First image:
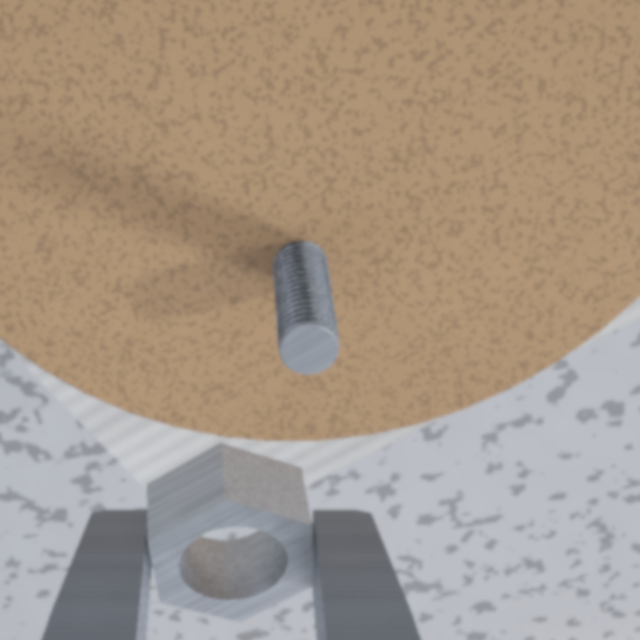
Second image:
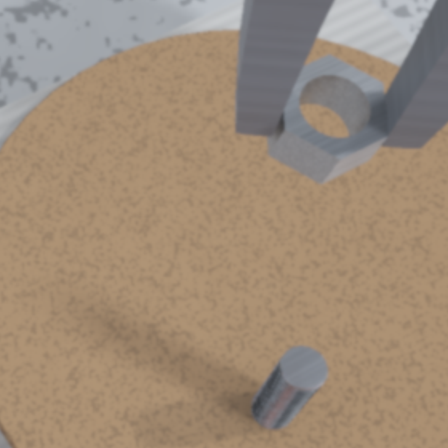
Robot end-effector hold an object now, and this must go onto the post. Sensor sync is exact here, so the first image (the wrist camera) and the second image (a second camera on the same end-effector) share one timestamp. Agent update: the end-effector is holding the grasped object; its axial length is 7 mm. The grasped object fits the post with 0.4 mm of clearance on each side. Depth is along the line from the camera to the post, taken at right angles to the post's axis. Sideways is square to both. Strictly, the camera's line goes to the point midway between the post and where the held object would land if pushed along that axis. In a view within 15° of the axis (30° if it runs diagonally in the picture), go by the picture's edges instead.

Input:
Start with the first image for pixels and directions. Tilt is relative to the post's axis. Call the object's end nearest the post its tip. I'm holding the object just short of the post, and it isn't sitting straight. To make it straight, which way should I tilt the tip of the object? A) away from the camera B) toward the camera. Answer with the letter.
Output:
A
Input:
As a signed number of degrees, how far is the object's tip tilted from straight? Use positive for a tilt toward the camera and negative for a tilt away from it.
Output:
+3.7°
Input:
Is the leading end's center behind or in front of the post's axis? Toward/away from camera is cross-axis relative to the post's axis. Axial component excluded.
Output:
in front
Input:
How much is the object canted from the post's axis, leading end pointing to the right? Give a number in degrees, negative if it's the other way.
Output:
-4.0
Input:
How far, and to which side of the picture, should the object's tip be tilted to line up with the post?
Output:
4.0° to the right
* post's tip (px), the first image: (309, 350)
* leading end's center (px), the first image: (227, 504)
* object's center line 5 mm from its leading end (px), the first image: (231, 548)
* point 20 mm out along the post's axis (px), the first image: (319, 448)
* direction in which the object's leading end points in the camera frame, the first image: [-0.07, -0.67, 0.74]
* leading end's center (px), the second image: (315, 133)
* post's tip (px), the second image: (304, 367)
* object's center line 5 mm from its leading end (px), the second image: (329, 113)
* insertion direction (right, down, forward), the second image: [0.01, 0.42, 0.91]
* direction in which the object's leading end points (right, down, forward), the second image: [-0.06, 0.36, 0.93]
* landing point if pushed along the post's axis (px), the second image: (241, 282)
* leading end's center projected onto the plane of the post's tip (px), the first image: (228, 250)
